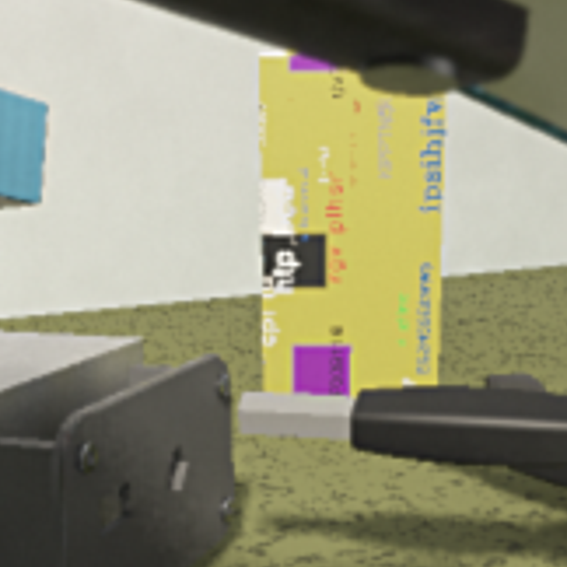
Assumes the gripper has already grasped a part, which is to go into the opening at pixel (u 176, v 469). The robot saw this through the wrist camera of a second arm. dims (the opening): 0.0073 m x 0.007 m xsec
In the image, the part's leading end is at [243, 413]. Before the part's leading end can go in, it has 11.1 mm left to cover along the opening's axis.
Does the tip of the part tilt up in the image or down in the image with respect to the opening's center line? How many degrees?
Down, 1.3°
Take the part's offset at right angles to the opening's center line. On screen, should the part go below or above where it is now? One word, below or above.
below
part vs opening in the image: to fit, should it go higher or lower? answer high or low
low
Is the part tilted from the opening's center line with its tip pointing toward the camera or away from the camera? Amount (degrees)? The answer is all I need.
Toward, 6.1°
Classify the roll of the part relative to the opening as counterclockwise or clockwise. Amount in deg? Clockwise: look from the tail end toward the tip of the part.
Hard to tell from this view: probably between 10.0° clockwise and 29.0° counterclockwise. I'd look again from closer, or from another side.
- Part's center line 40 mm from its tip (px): [516, 427]
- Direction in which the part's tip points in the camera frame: [-0.97, -0.07, 0.21]
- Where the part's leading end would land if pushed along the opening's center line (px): [175, 408]
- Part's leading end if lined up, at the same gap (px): [244, 475]
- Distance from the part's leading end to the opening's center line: 9.6 mm
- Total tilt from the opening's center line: 6.2°
